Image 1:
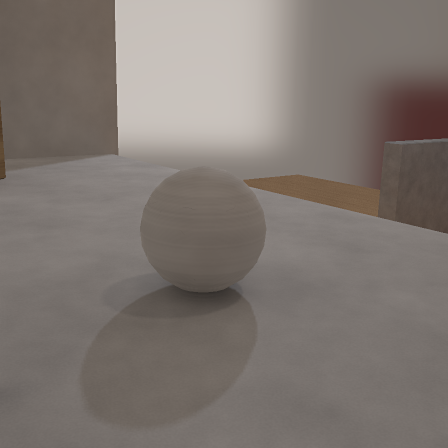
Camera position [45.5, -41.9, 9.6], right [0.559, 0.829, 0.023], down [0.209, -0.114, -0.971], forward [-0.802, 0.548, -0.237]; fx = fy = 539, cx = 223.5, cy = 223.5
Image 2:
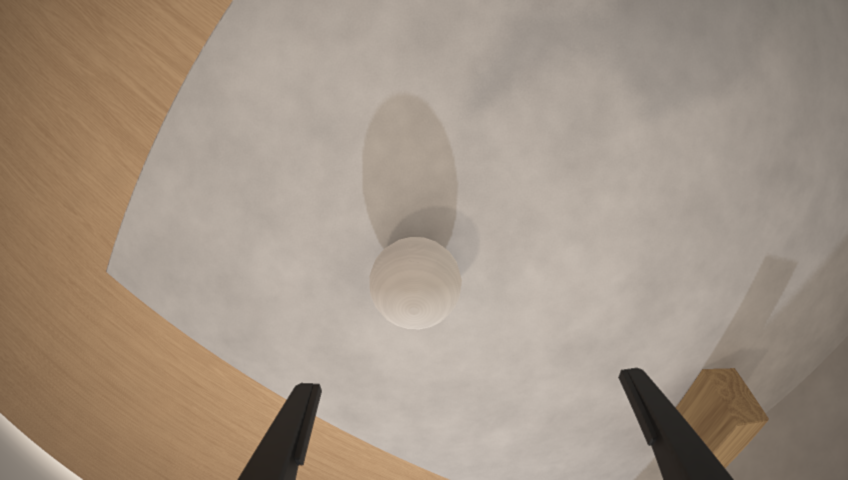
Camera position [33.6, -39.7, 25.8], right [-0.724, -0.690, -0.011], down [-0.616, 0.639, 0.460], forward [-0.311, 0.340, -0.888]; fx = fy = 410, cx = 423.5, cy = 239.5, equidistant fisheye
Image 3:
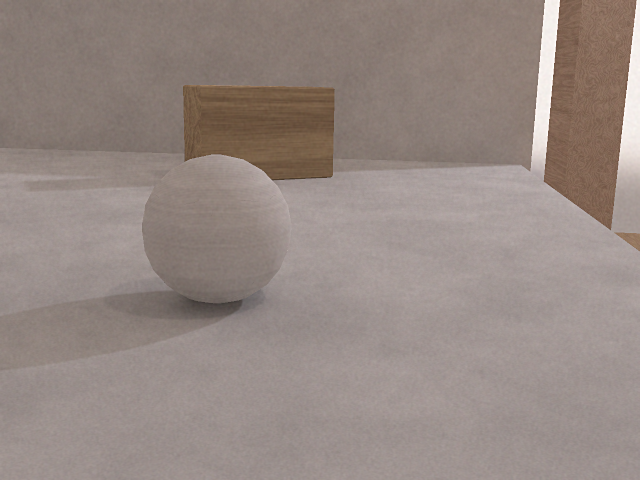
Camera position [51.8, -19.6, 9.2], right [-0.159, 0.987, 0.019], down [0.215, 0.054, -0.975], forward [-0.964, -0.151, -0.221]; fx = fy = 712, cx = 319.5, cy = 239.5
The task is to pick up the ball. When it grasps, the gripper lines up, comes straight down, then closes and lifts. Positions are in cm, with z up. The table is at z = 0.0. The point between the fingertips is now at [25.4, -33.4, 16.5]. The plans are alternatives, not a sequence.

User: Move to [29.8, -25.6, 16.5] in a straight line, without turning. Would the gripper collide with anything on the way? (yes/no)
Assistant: no

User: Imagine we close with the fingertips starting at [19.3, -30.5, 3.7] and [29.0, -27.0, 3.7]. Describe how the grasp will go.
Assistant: It's held firmly, and lifts cleanly.

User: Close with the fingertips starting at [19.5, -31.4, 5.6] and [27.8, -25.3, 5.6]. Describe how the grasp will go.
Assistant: It slips out of the fingers as they lift.

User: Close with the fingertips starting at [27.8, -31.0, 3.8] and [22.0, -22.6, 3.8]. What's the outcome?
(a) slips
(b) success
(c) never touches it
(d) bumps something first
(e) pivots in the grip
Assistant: a

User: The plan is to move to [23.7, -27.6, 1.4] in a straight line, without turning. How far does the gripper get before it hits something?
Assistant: All the way

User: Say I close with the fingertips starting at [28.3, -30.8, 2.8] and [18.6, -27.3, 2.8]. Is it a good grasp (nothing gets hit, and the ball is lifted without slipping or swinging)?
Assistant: Yes.
